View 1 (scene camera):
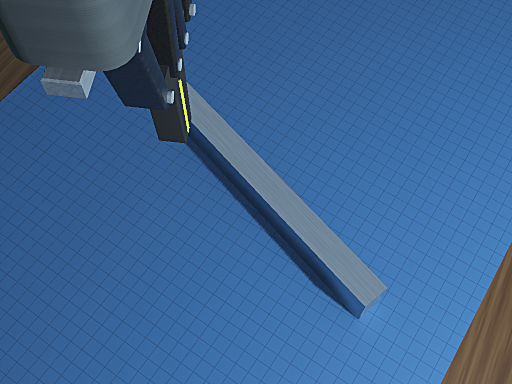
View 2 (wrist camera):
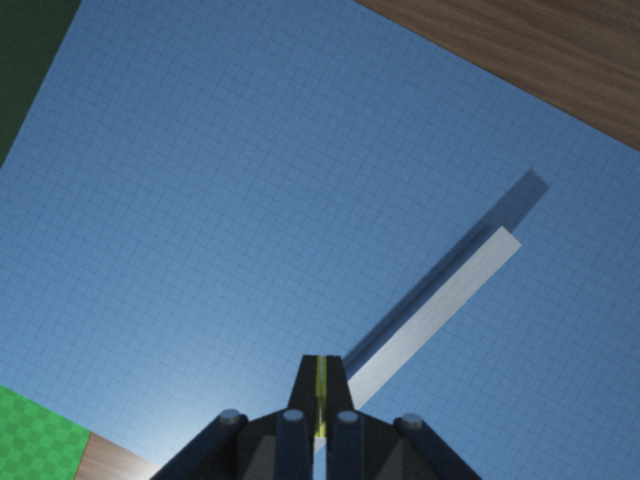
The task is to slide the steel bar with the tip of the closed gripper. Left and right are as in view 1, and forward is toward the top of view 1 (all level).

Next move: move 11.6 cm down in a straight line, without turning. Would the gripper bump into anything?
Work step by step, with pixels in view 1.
Path of the gripper's tip: (175, 128) to (197, 233)
Height above the table: 14.1 cm to 2.6 cm
Nothing is in the way.
Answer: No
